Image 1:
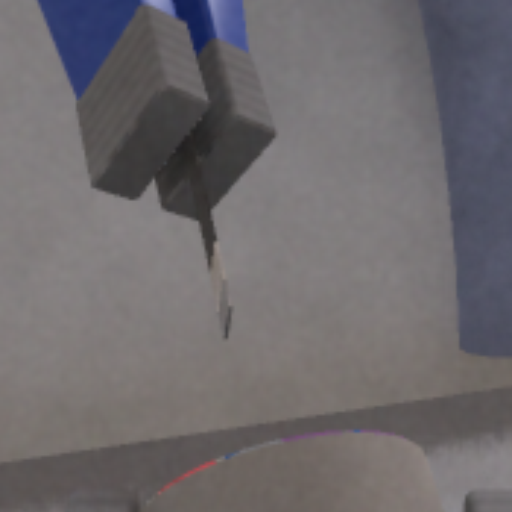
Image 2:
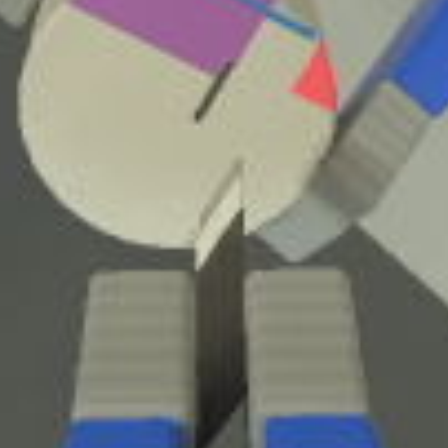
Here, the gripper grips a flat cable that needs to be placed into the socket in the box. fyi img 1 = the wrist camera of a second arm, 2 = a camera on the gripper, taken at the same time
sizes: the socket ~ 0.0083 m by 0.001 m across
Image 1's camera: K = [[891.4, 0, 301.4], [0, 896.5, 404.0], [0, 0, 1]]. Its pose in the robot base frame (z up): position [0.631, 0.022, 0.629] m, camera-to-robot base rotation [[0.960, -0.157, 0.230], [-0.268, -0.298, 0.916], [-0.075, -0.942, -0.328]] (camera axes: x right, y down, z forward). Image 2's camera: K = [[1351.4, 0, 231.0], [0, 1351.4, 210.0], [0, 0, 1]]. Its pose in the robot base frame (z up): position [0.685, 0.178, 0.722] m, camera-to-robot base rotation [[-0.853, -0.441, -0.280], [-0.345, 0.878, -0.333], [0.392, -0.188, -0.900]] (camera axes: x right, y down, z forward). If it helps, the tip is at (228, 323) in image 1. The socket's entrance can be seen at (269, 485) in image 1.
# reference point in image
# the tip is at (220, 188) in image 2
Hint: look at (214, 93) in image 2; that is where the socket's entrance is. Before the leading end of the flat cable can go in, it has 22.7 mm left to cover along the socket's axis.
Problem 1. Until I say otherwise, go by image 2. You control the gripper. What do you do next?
It's lined up and straight, so slide it straight in.
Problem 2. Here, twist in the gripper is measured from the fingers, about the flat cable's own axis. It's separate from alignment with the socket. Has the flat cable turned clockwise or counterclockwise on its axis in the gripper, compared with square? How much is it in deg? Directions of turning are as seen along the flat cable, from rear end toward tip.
Clockwise, 30 deg
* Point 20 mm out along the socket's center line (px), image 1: (233, 341)
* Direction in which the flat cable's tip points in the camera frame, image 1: [0.22, 0.87, -0.43]
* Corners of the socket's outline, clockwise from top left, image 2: (228, 61), (236, 65), (200, 124), (192, 120)
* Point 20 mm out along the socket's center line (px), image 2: (218, 176)
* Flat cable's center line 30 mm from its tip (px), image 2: (220, 368)
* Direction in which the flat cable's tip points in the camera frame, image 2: [-0.01, -0.49, 0.87]
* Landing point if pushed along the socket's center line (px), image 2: (215, 92)
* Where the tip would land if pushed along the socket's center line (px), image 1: (268, 485)
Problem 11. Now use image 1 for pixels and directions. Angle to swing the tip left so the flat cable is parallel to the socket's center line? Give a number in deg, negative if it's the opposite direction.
-1
